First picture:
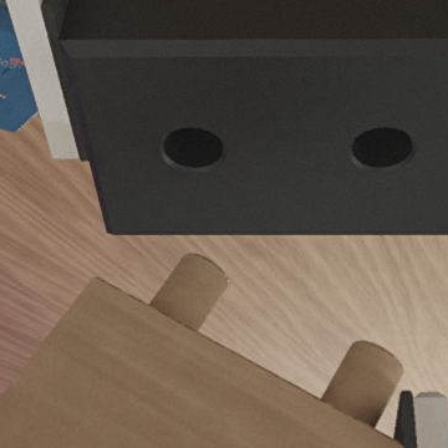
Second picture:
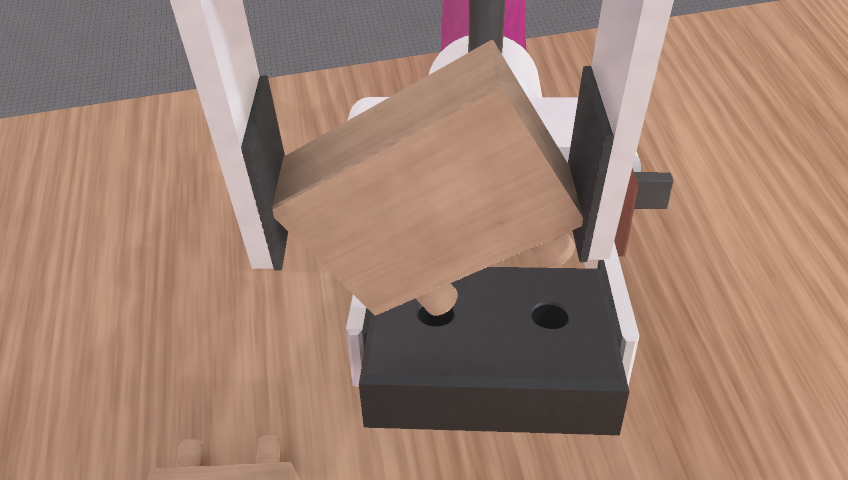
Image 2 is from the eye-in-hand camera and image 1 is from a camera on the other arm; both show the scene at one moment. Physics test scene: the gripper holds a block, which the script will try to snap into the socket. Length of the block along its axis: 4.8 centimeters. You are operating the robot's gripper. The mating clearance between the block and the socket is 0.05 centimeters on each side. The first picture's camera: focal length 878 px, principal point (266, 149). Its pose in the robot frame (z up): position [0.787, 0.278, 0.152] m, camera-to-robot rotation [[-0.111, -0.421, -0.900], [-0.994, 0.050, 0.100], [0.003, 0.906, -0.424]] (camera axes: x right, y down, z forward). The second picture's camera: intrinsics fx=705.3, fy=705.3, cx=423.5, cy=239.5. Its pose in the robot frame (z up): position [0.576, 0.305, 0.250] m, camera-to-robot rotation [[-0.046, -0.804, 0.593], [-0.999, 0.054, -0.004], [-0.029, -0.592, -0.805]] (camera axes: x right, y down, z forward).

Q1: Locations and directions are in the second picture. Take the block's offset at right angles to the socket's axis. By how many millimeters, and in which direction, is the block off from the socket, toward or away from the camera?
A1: 11.3 mm toward the camera
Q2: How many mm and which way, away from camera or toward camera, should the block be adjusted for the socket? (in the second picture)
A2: 11.3 mm away from the camera.
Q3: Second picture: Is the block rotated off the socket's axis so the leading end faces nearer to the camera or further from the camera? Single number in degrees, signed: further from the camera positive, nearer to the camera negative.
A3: 10
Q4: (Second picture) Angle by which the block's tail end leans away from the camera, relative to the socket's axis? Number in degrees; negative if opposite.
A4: -10
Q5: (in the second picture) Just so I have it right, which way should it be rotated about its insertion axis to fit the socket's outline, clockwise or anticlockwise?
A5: Clockwise
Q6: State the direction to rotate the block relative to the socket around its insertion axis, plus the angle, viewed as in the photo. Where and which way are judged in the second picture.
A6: clockwise, 2°
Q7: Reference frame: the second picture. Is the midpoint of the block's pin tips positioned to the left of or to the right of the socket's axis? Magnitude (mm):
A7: 1.0 mm right
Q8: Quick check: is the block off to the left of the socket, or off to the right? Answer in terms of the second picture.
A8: It's off to the right.
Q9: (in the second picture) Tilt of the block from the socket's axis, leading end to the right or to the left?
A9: right
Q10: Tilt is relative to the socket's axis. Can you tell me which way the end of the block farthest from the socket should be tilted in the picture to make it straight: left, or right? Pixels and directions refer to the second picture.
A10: Right
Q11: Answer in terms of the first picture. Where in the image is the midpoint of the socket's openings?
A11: (287, 150)
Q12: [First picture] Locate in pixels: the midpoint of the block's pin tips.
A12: (290, 309)
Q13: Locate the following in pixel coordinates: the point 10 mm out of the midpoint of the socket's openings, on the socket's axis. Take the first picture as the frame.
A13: (287, 201)
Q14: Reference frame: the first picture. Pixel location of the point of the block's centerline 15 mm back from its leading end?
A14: (235, 397)
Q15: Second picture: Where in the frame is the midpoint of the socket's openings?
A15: (493, 313)
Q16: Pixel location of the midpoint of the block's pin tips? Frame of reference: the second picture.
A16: (499, 278)
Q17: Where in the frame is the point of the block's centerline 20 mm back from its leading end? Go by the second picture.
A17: (453, 221)
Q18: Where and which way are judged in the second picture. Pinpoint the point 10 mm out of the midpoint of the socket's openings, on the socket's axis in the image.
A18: (494, 283)
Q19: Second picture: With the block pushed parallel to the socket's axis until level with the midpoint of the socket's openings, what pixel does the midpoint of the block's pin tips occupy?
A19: (495, 346)
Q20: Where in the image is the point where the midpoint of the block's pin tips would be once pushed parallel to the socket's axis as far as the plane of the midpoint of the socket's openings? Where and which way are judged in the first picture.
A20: (289, 197)
